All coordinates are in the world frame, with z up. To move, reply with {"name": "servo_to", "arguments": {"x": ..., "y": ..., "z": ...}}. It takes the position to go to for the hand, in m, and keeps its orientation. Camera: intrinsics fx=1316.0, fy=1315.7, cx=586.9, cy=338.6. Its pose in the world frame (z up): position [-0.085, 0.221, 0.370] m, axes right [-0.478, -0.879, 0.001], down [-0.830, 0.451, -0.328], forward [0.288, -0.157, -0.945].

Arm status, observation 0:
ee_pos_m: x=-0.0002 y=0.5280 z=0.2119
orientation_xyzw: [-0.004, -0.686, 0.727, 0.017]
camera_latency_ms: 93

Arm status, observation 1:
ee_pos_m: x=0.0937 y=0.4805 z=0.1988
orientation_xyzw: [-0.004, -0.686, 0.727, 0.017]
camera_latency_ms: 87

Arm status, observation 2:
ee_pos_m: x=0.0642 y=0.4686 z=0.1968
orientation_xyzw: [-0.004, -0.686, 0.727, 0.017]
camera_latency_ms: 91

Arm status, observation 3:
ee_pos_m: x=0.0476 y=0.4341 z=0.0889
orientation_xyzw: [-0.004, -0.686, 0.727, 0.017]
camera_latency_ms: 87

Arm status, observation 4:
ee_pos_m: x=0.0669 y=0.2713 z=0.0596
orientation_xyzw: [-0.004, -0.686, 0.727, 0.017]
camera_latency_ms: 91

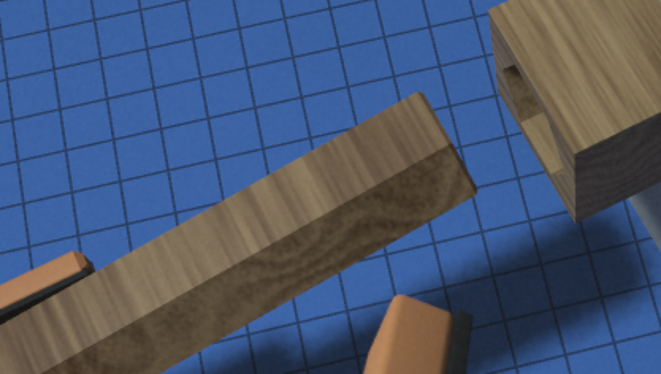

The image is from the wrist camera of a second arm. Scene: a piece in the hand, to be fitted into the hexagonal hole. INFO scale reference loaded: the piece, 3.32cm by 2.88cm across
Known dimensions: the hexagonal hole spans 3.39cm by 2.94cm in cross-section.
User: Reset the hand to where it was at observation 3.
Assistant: {"name": "servo_to", "arguments": {"x": 0.0476, "y": 0.4341, "z": 0.0889}}
